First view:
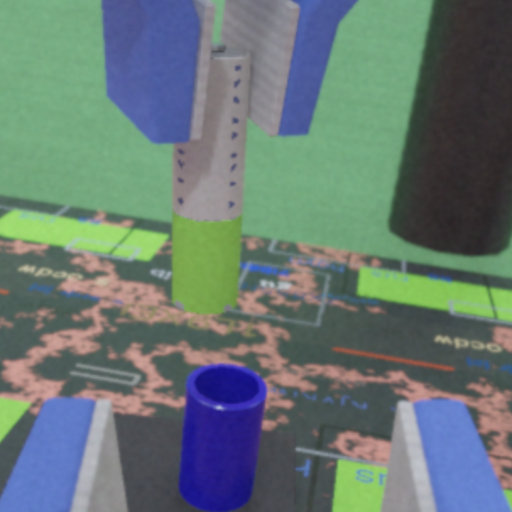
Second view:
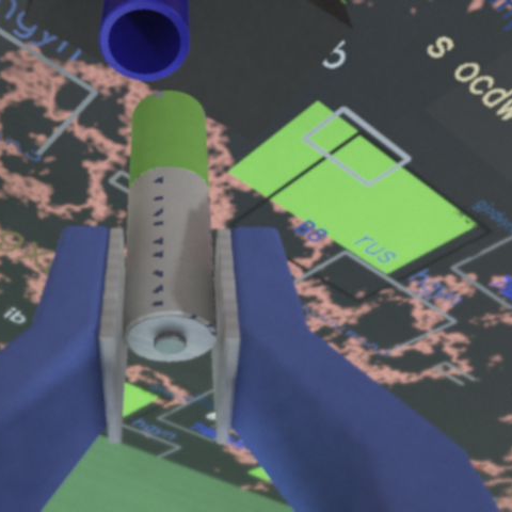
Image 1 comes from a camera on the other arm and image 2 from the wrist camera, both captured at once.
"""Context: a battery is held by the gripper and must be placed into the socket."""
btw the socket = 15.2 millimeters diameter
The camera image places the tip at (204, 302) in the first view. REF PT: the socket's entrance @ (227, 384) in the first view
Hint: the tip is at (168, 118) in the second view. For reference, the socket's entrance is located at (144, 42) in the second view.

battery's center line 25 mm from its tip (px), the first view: (208, 187)
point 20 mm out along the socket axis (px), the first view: (235, 308)
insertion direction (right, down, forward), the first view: [-0.11, 0.79, 0.60]
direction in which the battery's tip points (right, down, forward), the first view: [-0.06, 0.84, 0.54]
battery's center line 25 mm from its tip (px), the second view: (169, 215)
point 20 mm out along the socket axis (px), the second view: (141, 98)
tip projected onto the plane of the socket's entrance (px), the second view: (169, 62)
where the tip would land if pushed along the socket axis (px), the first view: (198, 378)

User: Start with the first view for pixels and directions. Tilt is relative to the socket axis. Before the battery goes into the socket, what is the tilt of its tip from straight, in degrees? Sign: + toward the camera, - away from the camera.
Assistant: +4°

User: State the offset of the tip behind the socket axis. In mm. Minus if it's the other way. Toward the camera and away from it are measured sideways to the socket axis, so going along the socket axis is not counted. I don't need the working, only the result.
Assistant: 1.4

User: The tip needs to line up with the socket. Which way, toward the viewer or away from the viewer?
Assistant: toward

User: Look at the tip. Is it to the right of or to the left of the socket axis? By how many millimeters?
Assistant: 6.8 mm left

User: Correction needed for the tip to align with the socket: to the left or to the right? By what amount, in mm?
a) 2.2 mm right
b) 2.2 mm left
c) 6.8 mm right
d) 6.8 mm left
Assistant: c

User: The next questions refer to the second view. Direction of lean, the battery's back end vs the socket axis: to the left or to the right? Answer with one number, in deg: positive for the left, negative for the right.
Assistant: -1

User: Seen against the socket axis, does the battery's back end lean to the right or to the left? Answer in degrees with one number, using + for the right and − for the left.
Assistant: 1
